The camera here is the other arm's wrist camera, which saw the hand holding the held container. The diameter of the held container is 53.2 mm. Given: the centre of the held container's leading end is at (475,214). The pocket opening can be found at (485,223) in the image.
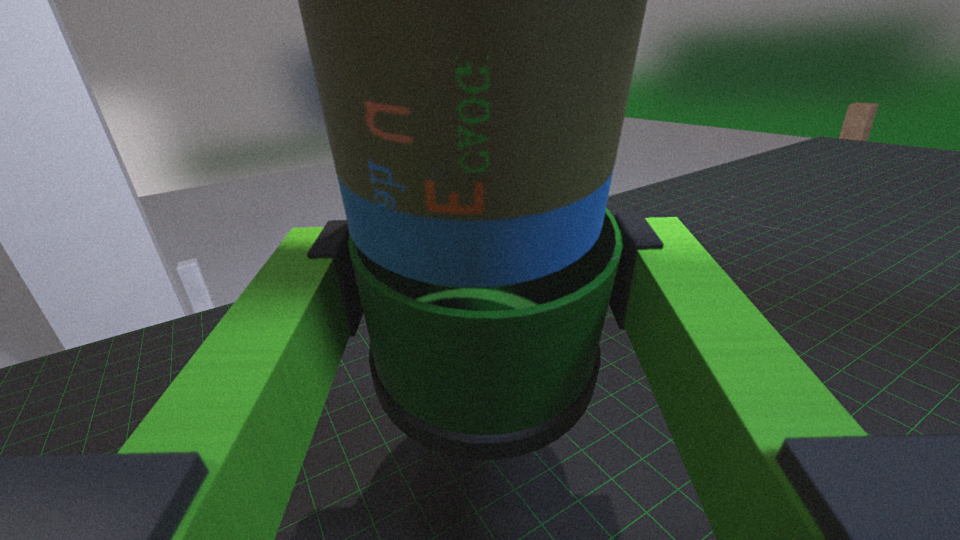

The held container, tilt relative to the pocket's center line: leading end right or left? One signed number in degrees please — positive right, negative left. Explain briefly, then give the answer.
Leading end at (475,214)
30 mm back along its center line: (474,65)
If it were straight, that would be at (474,65)
The difference has a component of 0.2 px left
At about 5.75 px/mm, that's 0.2 / 5.75 = 0.0 mm
Its back end leans asin(0.0 / 30) = 0° that way
So: 0

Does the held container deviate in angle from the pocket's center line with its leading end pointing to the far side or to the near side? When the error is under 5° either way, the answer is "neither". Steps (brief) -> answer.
Leading end at (475,214)
30 mm back along its center line: (474,65)
If it were straight, that would be at (474,65)
The difference has a component of 0.0 px to the near side
At about 1.5 px/mm, that's 0.0 / 1.5 = 0.0 mm
Its back end leans asin(0.0 / 30) = 0° that way
So: neither

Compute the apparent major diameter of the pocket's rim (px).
260 px

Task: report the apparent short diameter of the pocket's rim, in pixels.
142 px

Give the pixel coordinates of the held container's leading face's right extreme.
(589,214)

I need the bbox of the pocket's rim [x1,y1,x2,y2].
[355, 168, 615, 310]

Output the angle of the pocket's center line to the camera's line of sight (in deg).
58°

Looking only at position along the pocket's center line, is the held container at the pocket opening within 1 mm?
No

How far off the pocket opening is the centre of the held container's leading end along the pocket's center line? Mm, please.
2.9 mm

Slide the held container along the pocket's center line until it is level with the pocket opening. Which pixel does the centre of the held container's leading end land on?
(475,226)

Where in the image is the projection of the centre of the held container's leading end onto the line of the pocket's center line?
(485,212)
